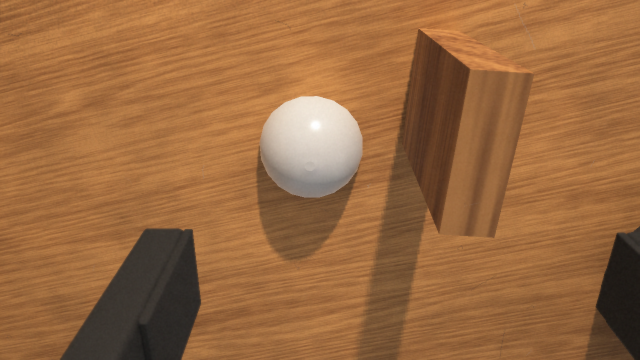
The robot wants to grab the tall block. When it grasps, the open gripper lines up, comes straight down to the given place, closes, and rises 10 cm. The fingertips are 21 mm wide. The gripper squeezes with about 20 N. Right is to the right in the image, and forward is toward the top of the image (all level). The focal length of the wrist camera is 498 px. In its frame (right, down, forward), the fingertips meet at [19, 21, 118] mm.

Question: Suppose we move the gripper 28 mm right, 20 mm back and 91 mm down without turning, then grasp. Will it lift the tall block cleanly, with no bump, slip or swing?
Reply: Yes

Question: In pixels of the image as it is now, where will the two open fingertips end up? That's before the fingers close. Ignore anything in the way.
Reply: [318, 184] and [548, 186]

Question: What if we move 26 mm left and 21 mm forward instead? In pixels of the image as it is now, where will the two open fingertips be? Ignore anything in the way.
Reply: [69, 185] and [508, 189]

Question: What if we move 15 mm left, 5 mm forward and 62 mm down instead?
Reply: [194, 153] and [472, 155]

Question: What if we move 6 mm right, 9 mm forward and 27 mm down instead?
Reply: [237, 183] and [582, 186]

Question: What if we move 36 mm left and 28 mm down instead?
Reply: [95, 210] and [428, 213]

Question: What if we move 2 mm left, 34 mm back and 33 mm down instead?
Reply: [224, 296] and [520, 299]

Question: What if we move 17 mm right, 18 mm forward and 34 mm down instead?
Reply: [277, 144] and [617, 147]

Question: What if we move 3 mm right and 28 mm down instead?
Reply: [230, 210] and [564, 213]
